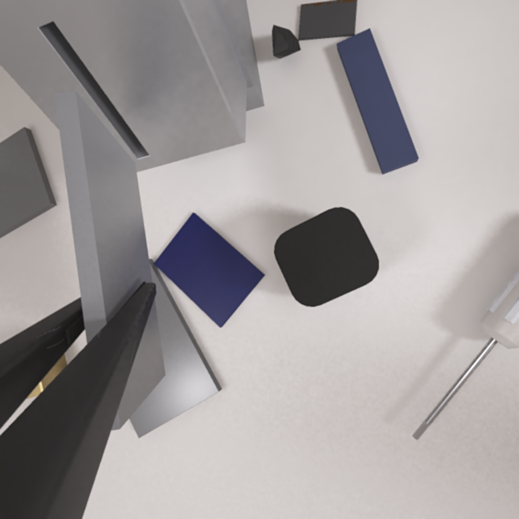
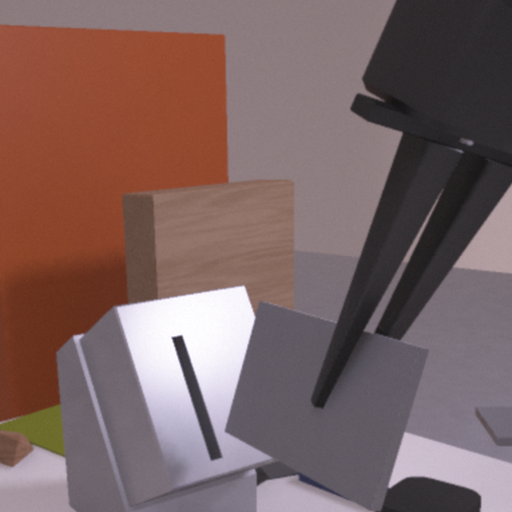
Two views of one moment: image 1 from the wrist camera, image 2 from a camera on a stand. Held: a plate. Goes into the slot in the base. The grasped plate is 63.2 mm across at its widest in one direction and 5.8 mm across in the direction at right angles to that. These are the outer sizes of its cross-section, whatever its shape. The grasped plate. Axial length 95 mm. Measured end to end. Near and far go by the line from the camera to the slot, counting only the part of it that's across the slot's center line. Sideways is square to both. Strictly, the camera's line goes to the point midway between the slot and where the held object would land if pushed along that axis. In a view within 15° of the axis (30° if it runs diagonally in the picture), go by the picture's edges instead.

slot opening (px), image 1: [102, 101]
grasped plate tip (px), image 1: [104, 135]
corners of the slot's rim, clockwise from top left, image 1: [38, 27], [53, 21], [149, 155], [137, 159]
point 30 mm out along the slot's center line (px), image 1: [84, 147]
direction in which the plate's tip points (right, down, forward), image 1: [-0.16, -0.99, 0.06]
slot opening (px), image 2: [196, 396]
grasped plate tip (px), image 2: [246, 367]
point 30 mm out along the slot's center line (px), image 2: [226, 379]
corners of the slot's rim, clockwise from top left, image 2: [171, 337], [182, 334], [222, 457], [211, 460]
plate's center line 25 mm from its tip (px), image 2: [280, 381]
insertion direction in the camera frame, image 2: [-0.42, 0.30, 0.86]
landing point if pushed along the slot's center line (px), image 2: [214, 386]
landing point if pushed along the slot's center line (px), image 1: [121, 86]
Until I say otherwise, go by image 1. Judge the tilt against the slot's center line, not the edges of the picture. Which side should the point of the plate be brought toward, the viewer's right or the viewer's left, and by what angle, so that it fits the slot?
The viewer's right, 24°
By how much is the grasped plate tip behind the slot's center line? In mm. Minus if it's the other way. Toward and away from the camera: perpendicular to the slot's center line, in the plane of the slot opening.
-11.0
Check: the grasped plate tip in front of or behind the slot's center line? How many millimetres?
11.0 mm in front
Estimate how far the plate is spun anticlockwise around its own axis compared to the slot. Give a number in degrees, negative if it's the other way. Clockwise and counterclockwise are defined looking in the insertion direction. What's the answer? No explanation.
-19
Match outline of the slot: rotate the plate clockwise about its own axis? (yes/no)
no
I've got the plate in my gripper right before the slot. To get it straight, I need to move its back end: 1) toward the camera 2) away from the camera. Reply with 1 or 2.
1
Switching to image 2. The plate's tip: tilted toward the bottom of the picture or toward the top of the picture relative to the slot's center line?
up
